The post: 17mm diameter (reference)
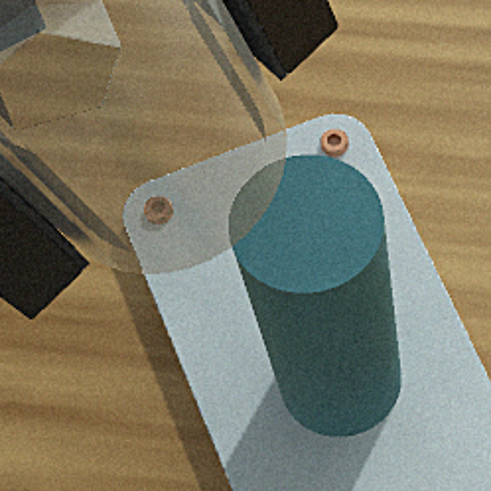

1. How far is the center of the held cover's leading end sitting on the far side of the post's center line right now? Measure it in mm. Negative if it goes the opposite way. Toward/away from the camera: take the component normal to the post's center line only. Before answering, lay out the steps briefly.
Leading end at (165, 156), post at (306, 222)
Gap along the axis ≈ 28.1 mm
Pushed straight on, it lands at (218, 297)
Its miss has a component of 49.2 px nearer to the camera
Scale that way ≈ 8.25 px/mm
Offset = 49.2 / 8.25 = 6.0 mm
So: -6.0
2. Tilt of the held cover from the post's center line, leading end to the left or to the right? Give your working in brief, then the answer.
Leading end at (165, 156)
20 mm back along its center line: (70, 36)
If it were straight, that would be at (110, 11)
The difference has a component of 45.3 px to the left
At about 13.6 px/mm, that's 45.3 / 13.6 = 3.3 mm
Its top leans asin(3.3 / 20) = 9° that way, so its leading end points to the right
So: right
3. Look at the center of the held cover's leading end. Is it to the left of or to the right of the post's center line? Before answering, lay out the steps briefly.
Leading end at (165, 156), post at (306, 222)
Gap along the axis ≈ 28.1 mm
Pushed straight on, it lands at (218, 297)
Its miss has a component of 105.3 px to the left
Scale that way ≈ 9.29 px/mm
Offset = 105.3 / 9.29 = 11.3 mm
So: left
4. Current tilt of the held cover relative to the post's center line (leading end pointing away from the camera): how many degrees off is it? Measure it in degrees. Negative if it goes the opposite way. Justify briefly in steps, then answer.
Leading end at (165, 156)
20 mm back along its center line: (70, 36)
If it were straight, that would be at (110, 11)
The difference has a component of 11.4 px nearer to the camera
At about 11.18 px/mm, that's 11.4 / 11.18 = 1.0 mm
Its top leans asin(1.0 / 20) = 3° that way, so its leading end points further from the camera
So: 3
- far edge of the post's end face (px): (286, 157)
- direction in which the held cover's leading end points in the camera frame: [0.15, 0.23, 0.96]
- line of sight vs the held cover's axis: 33°
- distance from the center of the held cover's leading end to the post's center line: 12.8 mm
